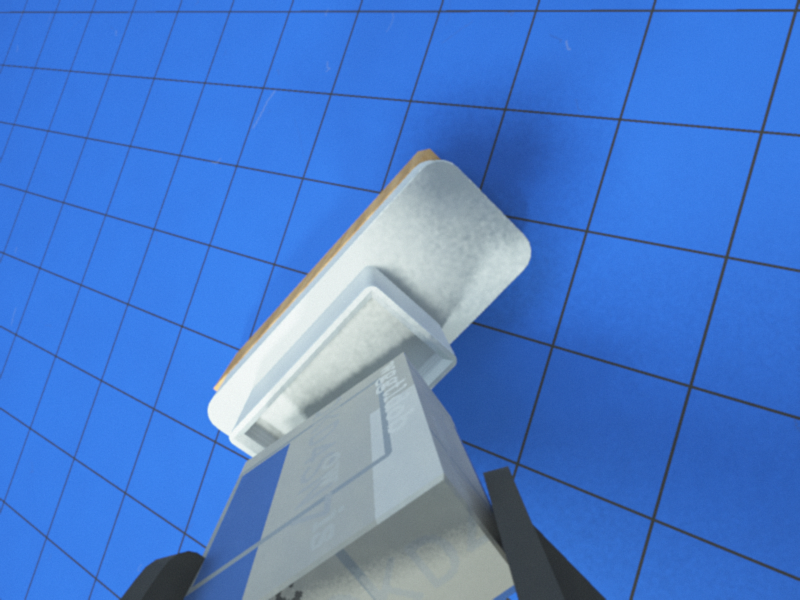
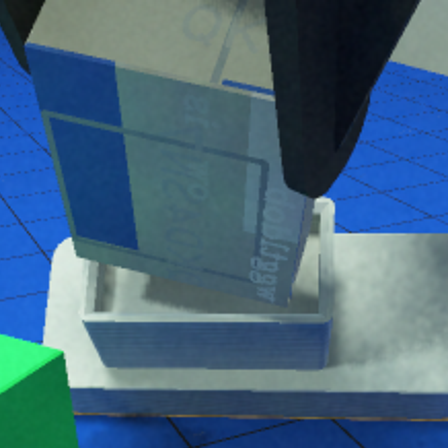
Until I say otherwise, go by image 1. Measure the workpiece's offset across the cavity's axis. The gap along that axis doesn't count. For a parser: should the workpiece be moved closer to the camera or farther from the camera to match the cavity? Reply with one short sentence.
It should be moved closer to the camera.

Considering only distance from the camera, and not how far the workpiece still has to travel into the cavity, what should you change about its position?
Move it closer to the camera

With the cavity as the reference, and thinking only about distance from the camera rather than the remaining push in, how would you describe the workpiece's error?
Further from the camera than the target

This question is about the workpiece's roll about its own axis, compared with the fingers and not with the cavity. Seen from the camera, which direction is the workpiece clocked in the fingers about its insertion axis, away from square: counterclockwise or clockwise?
counterclockwise

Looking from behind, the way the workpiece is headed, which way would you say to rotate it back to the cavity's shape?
Counterclockwise.

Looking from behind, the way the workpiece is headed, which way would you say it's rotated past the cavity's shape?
Clockwise.

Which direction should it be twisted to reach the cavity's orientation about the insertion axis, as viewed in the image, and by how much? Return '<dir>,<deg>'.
counterclockwise,13

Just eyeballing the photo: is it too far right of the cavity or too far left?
It's too far right.

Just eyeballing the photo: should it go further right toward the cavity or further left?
It should go further left.

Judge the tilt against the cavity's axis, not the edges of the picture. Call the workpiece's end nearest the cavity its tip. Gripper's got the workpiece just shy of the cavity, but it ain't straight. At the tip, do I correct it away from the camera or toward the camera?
Toward

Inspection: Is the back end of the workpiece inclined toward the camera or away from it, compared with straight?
The back end is inclined 6° toward the camera.
